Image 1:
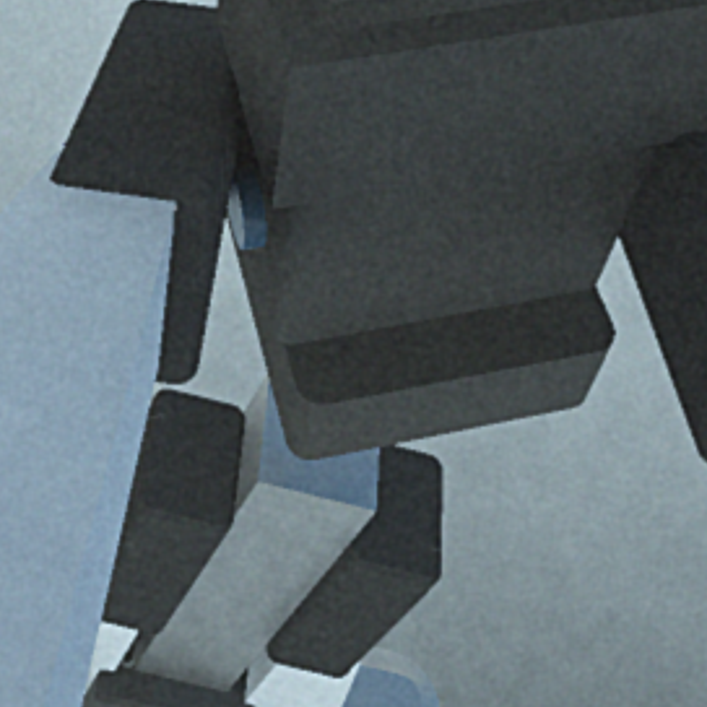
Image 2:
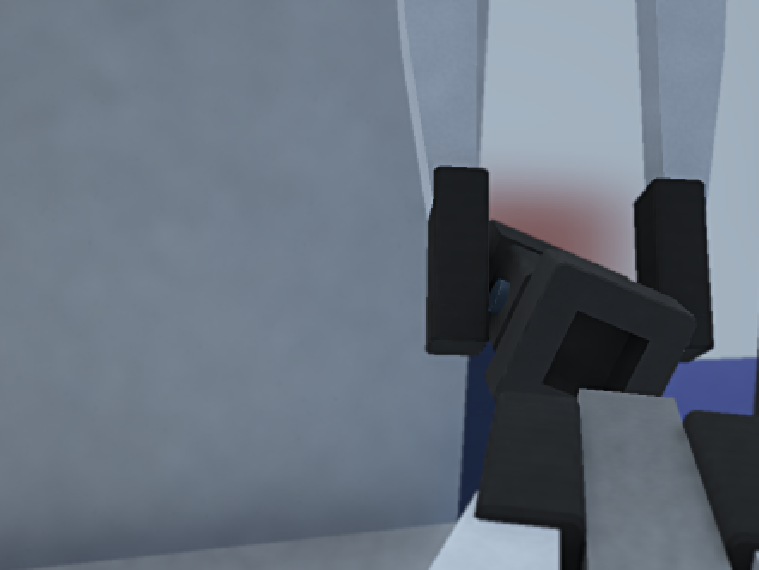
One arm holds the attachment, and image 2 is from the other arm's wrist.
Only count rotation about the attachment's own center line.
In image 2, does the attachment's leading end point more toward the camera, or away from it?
Toward
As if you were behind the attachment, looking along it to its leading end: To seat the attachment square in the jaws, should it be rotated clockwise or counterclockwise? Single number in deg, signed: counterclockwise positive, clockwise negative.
-20
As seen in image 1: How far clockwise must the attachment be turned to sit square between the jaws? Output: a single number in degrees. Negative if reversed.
20
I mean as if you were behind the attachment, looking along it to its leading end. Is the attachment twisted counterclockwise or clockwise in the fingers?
Counterclockwise
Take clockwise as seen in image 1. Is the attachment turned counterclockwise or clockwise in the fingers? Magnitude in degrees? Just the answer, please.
Counterclockwise, 20°
